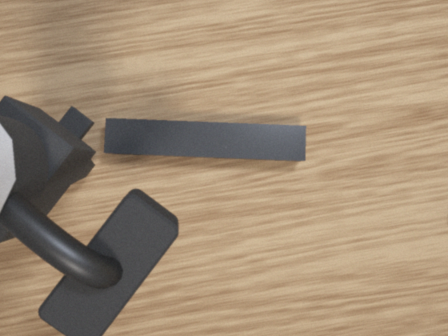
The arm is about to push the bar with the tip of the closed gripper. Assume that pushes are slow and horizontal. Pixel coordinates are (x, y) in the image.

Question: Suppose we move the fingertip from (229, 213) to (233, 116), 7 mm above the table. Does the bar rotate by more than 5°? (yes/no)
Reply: yes
